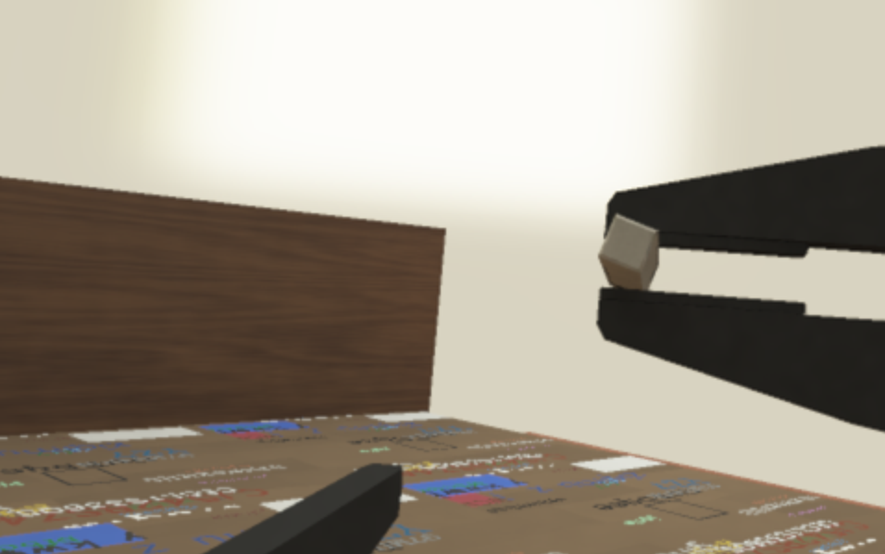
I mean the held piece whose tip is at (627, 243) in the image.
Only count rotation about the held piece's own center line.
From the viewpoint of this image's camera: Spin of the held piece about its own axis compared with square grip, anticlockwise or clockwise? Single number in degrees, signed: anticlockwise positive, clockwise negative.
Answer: -18.4
